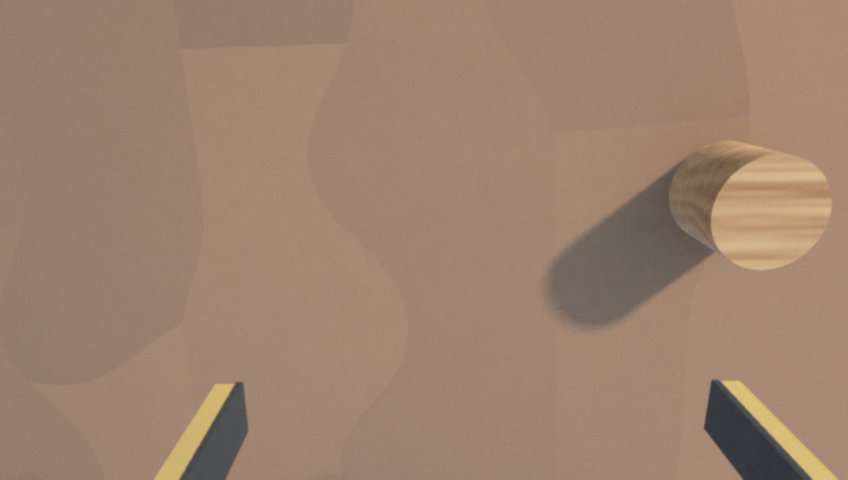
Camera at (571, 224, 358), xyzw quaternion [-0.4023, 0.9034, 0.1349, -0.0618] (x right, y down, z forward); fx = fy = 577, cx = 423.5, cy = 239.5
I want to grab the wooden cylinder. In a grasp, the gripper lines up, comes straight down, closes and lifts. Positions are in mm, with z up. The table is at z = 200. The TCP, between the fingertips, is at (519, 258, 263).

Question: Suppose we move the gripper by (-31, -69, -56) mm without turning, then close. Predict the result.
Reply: It's held firmly, and lifts cleanly.
